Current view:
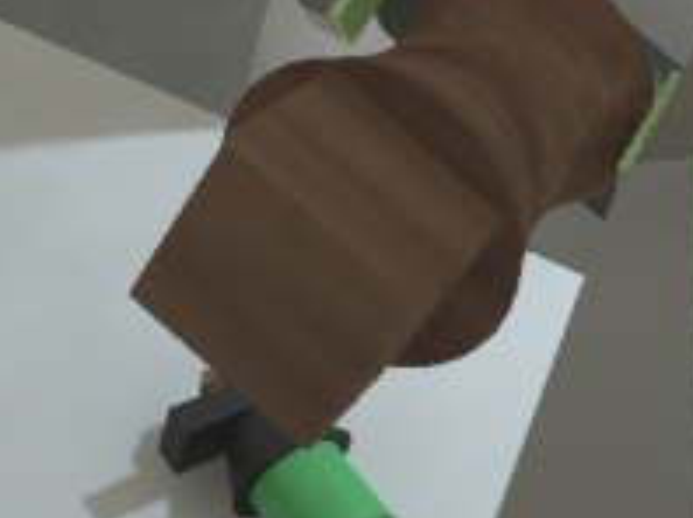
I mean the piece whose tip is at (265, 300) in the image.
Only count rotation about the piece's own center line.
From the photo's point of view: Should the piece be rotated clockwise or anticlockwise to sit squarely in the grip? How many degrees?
anticlockwise, 15°
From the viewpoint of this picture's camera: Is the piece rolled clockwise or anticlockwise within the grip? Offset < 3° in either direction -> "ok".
clockwise
